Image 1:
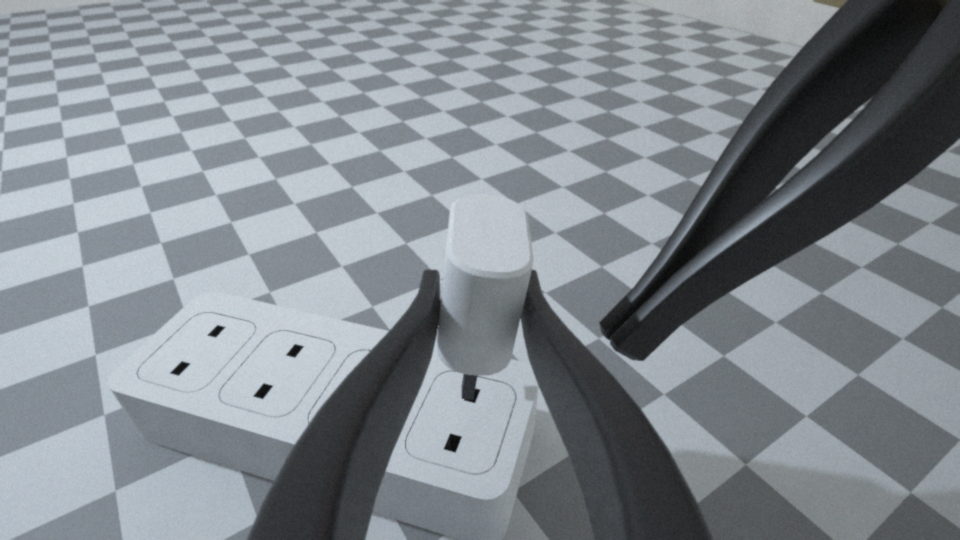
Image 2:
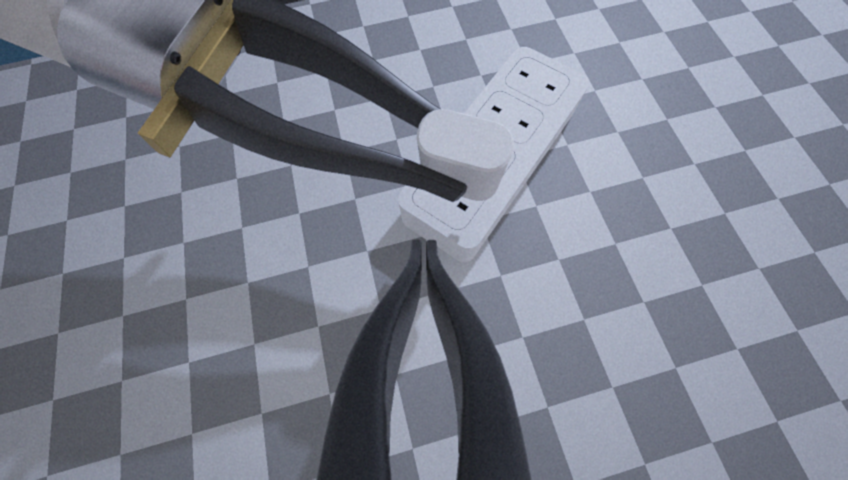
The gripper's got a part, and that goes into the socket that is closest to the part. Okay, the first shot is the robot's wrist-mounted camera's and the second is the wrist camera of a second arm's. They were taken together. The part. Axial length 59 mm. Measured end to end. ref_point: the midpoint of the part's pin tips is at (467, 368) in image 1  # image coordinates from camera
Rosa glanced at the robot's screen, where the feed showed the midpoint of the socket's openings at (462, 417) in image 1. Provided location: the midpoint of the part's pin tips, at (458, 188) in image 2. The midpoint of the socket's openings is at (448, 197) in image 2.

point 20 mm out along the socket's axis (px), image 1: (461, 381)
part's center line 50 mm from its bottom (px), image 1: (486, 253)
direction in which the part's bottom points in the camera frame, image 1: [-0.12, 0.79, 0.61]
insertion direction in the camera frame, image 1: [0.00, 0.79, 0.62]
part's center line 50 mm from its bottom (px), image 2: (463, 148)
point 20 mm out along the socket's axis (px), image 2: (449, 182)
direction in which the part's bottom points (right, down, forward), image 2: [0.05, 0.22, 0.98]
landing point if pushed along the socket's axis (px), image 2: (456, 202)
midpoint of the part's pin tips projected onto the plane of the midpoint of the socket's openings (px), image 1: (468, 404)
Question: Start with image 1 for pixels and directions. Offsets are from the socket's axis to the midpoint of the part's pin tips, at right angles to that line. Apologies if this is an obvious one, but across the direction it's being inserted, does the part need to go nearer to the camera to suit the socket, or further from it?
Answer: nearer
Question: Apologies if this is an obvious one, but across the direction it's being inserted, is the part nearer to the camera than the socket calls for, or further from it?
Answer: further
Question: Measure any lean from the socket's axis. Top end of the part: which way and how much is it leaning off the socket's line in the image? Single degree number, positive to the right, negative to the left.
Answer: 7.1°
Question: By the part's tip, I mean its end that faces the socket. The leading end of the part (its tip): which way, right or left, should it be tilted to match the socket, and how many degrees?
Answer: Right, 7.1°
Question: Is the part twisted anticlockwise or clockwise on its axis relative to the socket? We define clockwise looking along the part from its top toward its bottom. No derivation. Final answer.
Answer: anticlockwise
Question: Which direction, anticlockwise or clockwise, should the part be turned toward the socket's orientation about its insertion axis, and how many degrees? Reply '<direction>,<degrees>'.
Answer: clockwise,17.3
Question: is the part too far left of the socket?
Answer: no
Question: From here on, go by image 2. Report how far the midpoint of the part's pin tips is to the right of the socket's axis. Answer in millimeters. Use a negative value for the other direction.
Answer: 6
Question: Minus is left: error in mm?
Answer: 6 mm
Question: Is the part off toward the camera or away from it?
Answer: toward
